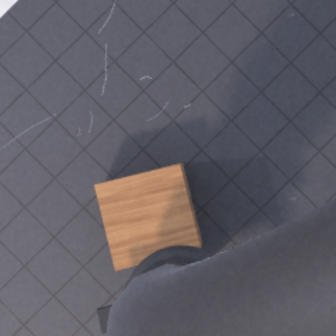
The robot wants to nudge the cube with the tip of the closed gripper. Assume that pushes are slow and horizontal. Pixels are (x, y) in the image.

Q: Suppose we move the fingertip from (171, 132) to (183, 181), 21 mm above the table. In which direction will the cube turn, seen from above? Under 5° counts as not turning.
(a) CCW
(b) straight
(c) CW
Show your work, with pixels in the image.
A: In the image, it goes mostly down.
The center of mass is at (150, 214).
The push's line passes right of the center of mass.
Pushing down, right of the center of mass, turns it clockwise.
Answer: c
